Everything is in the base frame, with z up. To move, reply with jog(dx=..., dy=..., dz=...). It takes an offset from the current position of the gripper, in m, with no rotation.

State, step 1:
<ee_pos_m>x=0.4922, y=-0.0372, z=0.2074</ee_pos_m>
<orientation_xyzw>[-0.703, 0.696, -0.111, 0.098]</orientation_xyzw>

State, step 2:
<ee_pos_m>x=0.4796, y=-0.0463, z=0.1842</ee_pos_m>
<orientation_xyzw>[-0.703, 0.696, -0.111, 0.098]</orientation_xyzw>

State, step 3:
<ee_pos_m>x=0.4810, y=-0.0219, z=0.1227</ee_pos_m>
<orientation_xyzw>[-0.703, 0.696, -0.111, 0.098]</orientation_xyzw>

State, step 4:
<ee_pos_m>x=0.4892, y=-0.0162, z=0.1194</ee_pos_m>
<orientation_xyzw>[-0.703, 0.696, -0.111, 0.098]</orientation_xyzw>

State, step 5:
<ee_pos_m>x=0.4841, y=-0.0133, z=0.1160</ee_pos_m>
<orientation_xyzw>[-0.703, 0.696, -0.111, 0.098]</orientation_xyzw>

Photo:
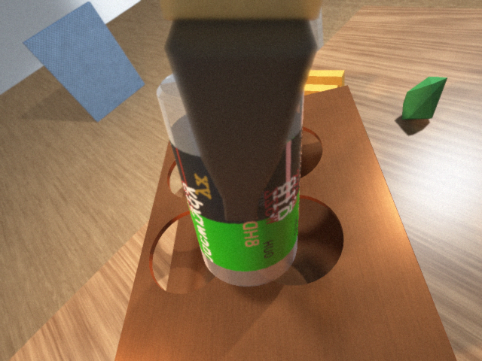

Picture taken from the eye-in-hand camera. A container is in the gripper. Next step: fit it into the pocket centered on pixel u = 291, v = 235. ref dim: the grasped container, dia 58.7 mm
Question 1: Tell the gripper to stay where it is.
jog(dx=0.0000, dy=0.0000, dz=0.0000)
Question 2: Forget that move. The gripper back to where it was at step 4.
jog(dx=0.0051, dy=-0.0029, dz=0.0034)
